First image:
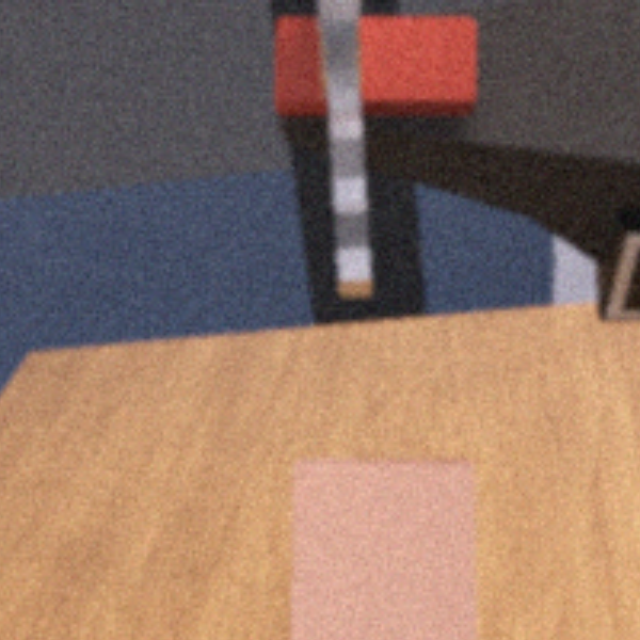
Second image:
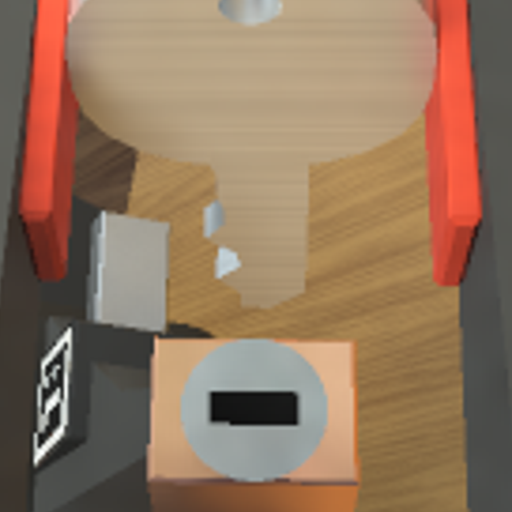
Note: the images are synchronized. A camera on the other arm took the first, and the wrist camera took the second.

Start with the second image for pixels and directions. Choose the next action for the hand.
Tilt the gripped workpiece's rear end 3 deg to the near side, pivoting on its leading end. Shift the gripped workpiece 3 mm to the near side. Then guide it straight in.

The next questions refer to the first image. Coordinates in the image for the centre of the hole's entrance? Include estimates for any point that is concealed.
(384, 513)

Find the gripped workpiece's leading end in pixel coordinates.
(355, 287)

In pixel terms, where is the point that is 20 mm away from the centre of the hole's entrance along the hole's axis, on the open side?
(384, 306)

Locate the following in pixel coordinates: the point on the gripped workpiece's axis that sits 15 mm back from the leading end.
(346, 140)

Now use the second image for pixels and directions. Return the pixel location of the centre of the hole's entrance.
(254, 408)

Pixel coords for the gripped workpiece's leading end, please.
(256, 293)

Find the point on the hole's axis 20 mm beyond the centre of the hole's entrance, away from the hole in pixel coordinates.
(255, 329)

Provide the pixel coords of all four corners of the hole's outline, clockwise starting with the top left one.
(209, 391), (299, 392), (299, 425), (208, 424)

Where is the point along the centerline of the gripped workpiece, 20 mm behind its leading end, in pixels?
(254, 173)

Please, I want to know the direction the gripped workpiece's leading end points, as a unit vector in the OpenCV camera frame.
[0.02, 0.58, 0.81]

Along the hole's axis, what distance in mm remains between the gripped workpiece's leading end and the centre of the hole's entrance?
22 mm

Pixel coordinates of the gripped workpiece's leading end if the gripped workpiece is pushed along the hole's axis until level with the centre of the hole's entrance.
(254, 382)

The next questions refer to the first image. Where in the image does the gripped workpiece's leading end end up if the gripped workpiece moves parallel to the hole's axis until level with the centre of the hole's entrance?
(354, 513)

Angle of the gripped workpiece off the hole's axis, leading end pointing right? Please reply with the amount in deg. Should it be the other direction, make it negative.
3

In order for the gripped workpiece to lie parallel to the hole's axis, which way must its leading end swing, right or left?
left
